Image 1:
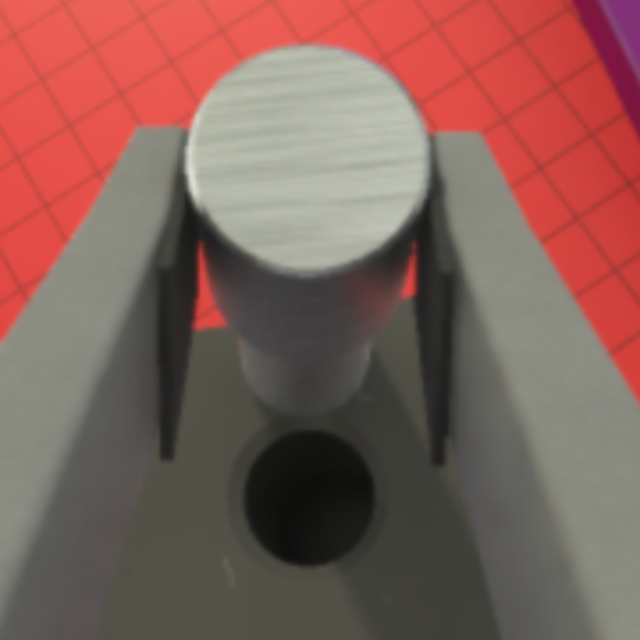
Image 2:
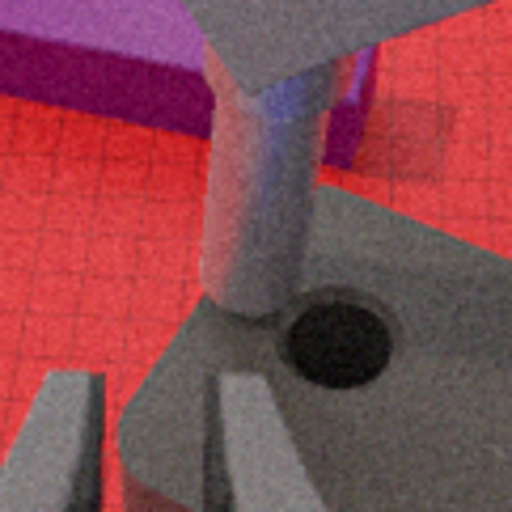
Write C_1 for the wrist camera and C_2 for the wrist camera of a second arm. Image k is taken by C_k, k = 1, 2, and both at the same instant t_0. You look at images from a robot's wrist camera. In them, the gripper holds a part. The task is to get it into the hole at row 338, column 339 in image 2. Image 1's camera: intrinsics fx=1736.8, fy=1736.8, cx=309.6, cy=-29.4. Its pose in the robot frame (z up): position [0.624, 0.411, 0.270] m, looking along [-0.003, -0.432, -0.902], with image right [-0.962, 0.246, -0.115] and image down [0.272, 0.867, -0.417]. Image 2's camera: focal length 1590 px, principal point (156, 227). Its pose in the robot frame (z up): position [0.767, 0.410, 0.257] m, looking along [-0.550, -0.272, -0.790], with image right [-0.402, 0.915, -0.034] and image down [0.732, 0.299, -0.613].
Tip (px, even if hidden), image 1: (304, 353)
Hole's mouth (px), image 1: (307, 495)
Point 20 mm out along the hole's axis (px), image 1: (285, 467)
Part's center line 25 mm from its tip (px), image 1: (305, 303)
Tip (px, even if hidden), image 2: (248, 281)
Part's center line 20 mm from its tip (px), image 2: (261, 187)
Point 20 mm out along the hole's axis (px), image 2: (347, 256)
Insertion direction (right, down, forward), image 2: [0.03, 0.61, 0.79]
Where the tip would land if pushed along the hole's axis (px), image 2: (248, 285)
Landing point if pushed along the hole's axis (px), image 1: (305, 355)

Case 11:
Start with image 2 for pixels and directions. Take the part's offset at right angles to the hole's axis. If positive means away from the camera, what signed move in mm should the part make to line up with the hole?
-8.5 mm

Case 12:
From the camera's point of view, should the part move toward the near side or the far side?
Toward the near side.

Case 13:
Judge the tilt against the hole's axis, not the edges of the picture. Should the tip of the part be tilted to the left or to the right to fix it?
The tip should be tilted to the right.

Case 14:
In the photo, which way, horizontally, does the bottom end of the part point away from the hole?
Left

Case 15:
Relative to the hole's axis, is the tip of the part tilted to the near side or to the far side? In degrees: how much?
6° to the near side

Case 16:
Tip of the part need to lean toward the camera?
No

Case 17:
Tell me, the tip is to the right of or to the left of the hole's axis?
Left

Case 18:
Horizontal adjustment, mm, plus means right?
13.8 mm

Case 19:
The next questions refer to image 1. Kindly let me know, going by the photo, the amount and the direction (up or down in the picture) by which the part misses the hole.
Up, 16.2 mm

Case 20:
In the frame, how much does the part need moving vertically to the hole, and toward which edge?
16.2 mm, toward the bottom edge

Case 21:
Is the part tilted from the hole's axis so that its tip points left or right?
Left

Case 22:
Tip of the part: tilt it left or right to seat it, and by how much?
Right by 7°
